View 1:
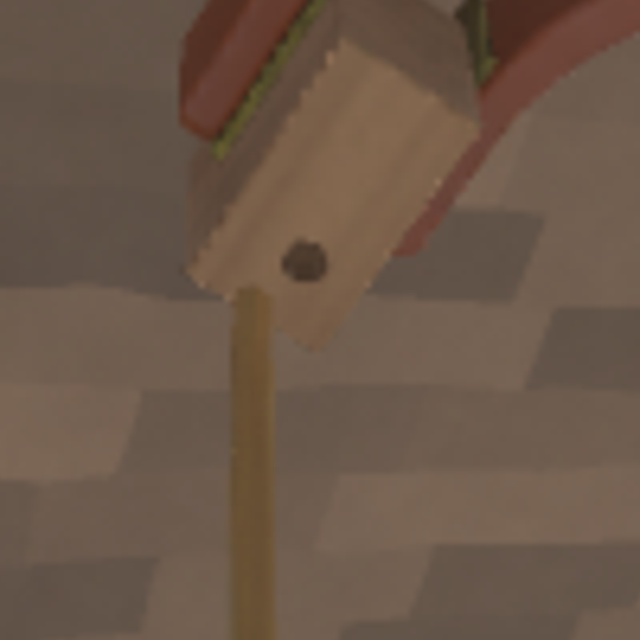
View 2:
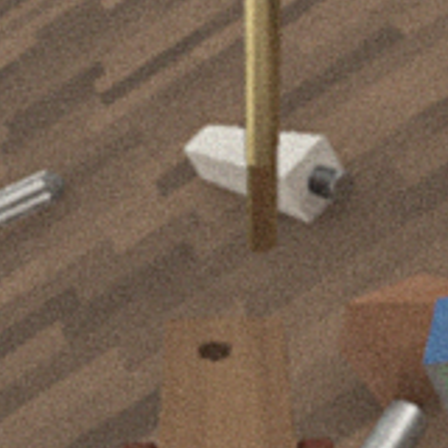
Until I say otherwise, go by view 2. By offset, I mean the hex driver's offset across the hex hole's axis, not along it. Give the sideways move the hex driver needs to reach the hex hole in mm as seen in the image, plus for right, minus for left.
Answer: -5.2 mm
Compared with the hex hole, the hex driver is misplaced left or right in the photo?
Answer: Right
